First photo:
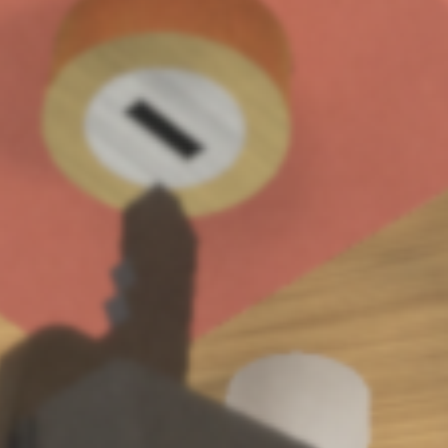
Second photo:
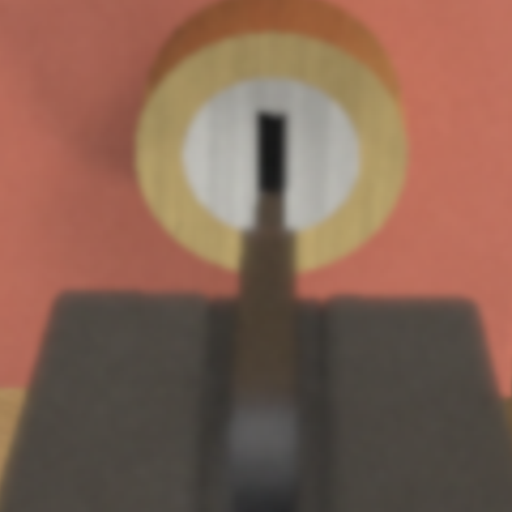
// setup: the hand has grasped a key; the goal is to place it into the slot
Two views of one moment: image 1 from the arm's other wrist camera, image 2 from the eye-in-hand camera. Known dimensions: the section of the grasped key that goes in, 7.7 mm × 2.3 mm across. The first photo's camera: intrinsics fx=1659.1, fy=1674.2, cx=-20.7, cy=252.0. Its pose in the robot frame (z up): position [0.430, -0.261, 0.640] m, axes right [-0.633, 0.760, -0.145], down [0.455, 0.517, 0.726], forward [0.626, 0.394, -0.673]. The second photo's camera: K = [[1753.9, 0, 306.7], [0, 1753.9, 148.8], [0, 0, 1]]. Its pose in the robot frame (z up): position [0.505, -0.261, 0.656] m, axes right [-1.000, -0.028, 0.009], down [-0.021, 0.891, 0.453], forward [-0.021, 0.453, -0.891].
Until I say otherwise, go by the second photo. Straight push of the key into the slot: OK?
Yes. It's lined up and straight, so guide it straight in.
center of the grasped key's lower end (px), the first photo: [158, 194]
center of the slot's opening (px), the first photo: [164, 129]
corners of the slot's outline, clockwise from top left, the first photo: [120, 111], [141, 96], [207, 147], [187, 162]
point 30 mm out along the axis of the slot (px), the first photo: [136, 407]
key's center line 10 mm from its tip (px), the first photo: [149, 285]
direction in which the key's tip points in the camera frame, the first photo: [0.15, -0.73, 0.67]
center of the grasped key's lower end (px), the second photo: [270, 207]
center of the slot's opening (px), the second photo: [271, 157]
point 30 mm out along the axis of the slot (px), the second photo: [267, 376]
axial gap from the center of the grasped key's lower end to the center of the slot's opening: 7.8 mm
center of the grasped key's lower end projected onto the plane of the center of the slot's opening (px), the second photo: [271, 158]
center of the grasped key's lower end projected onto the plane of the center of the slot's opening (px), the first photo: [165, 130]
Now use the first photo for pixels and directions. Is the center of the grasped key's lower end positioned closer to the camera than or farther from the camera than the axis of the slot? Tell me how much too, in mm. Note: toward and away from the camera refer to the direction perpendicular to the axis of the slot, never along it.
0.1 mm farther
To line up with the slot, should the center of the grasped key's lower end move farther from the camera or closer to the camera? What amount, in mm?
0.1 mm closer
